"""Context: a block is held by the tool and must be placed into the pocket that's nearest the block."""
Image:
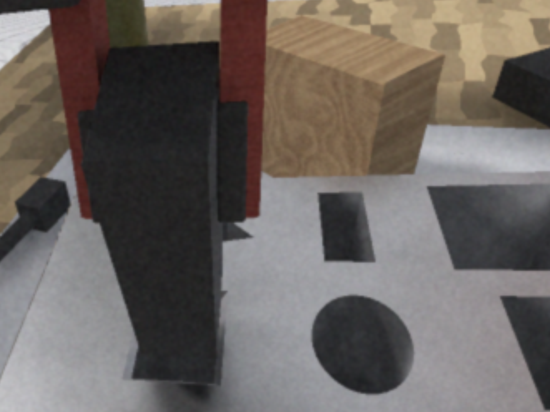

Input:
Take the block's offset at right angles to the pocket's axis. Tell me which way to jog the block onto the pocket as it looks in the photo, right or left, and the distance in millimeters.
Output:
Left, 2.2 millimeters
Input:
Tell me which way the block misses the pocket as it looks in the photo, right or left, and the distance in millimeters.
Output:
Right, 2.2 millimeters
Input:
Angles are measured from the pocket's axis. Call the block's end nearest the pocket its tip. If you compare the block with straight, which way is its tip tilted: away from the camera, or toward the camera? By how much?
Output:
Away from the camera, 14.1 degrees
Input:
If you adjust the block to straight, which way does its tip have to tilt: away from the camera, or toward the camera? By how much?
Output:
Toward the camera, 14.1 degrees
